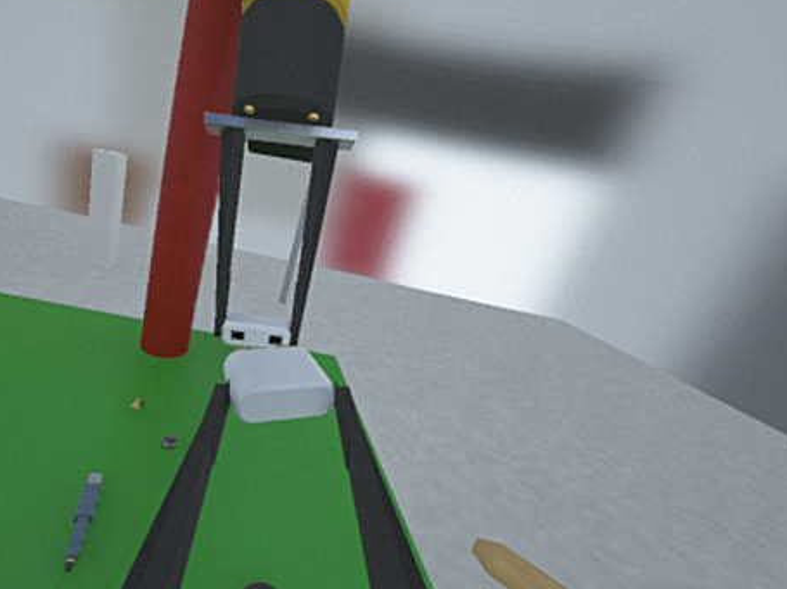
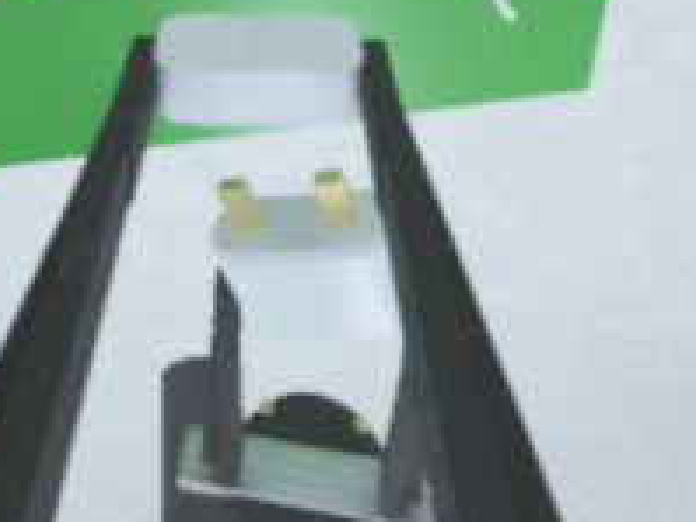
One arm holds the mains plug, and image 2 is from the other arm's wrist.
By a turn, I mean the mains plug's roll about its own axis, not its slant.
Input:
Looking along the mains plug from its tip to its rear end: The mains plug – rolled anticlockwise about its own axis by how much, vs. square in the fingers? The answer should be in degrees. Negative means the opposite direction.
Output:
3
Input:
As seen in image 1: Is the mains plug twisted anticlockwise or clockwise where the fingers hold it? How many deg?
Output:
clockwise, 3 deg
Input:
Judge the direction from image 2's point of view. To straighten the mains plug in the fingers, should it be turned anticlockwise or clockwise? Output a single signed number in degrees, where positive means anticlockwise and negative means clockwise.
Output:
-3
